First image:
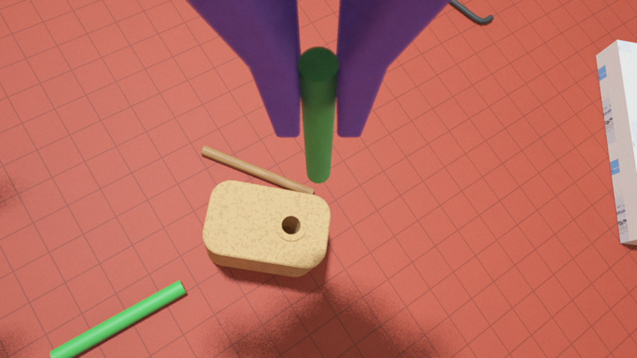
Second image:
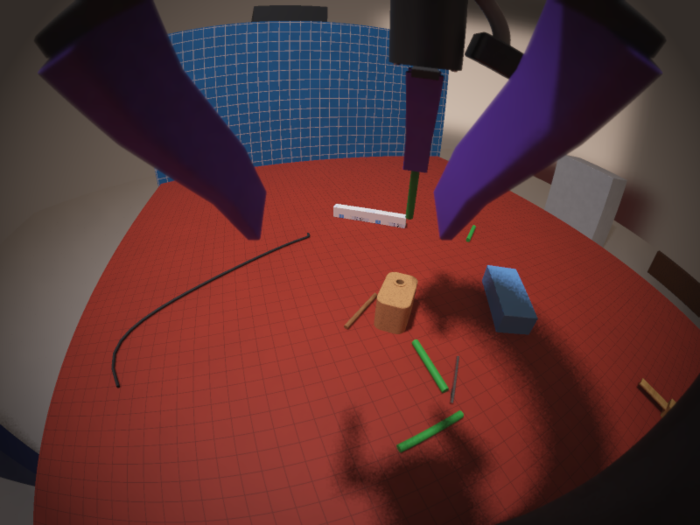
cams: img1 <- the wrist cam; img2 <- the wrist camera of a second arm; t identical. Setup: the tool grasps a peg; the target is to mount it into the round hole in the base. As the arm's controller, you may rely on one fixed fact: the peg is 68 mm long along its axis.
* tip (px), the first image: (318, 172)
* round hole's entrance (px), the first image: (291, 225)
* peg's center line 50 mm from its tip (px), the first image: (318, 105)
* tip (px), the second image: (409, 217)
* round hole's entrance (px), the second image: (400, 281)
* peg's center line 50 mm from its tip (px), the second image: (415, 172)
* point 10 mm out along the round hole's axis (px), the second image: (401, 274)
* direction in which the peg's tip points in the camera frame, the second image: [0.01, 0.72, 0.70]
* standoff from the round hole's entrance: 82.1 mm
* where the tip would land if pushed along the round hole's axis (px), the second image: (399, 282)
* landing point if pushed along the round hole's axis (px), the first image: (289, 223)
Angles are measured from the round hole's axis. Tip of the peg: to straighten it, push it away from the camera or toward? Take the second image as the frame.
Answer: Toward
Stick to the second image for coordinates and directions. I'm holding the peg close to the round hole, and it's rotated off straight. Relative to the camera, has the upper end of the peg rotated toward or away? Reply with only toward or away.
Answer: toward
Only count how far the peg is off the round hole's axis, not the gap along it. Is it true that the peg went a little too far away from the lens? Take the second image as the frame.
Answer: No
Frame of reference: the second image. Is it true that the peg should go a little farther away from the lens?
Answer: Yes
